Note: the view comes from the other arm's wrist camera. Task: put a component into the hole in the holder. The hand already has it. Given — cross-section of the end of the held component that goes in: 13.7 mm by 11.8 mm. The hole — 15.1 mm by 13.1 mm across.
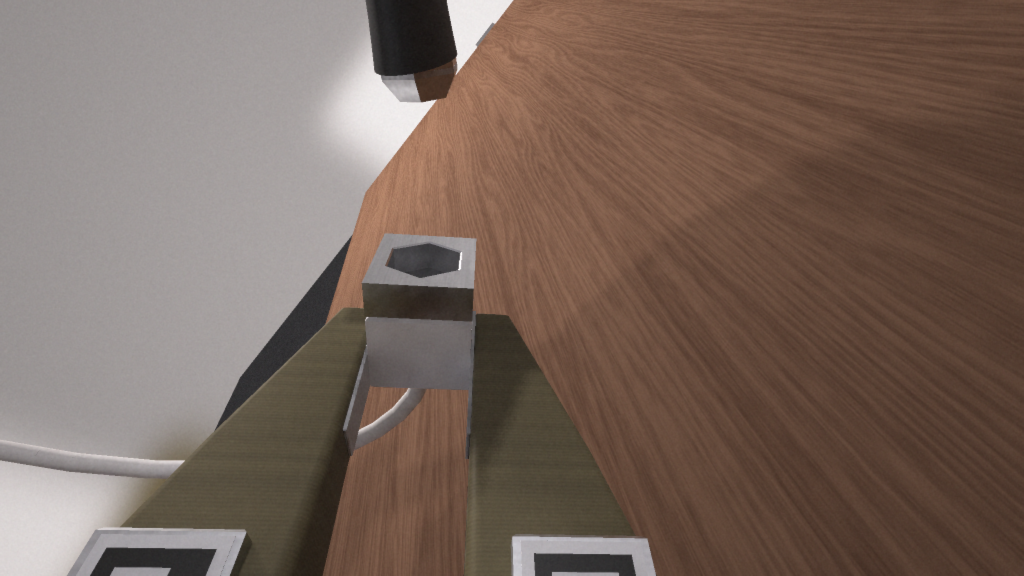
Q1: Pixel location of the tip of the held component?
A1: (424, 97)

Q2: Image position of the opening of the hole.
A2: (425, 258)

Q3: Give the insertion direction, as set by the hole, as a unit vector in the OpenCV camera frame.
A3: [-0.08, 0.86, 0.50]

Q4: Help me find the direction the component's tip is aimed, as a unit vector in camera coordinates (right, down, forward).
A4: [0.08, 0.84, 0.53]

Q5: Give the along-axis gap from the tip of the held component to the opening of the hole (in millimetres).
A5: 28

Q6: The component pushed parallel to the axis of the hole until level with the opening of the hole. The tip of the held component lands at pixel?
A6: (425, 245)

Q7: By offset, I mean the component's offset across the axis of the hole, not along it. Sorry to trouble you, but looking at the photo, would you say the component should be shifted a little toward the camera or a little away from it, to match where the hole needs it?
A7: toward

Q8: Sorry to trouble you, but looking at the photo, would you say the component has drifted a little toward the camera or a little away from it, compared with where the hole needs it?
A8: away

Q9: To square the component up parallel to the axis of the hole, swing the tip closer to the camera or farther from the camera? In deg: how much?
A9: 0.9° closer

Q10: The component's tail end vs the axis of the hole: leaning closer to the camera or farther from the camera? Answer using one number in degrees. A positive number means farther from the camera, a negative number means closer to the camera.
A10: -0.9

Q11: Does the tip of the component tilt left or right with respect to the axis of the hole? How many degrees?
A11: 9.4° right

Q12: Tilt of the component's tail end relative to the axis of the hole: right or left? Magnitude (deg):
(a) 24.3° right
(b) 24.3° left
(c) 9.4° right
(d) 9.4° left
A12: d
